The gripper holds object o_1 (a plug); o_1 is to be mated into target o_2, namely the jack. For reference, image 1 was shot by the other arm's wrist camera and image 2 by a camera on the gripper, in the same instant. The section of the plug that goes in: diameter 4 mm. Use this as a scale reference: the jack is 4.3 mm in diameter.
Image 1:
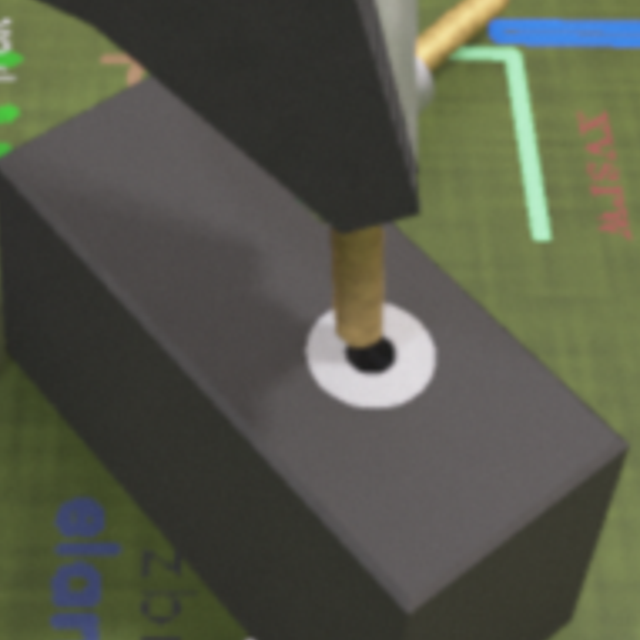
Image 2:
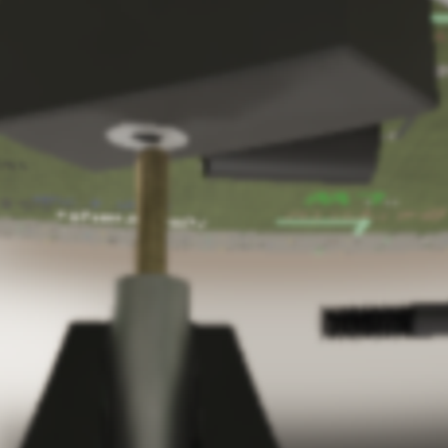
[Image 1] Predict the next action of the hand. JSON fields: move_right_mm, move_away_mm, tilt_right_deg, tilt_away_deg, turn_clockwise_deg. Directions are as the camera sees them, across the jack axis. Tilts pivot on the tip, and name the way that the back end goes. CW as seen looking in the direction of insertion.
{"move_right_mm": 1.2, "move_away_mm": -0.7, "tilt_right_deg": 6, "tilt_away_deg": -1, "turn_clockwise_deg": 0}
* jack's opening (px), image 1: x=370, y=353
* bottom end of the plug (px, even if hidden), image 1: x=359, y=330
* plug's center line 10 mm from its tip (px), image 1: x=357, y=251
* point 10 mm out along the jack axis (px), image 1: x=382, y=278
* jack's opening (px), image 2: x=147, y=137
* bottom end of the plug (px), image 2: x=153, y=149
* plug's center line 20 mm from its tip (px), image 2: x=151, y=298
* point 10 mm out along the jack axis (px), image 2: x=143, y=211
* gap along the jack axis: 2 mm
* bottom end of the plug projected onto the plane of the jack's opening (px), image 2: x=154, y=135
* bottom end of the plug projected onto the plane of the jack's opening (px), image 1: x=357, y=344

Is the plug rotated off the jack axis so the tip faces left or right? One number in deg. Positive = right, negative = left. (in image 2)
-1.5
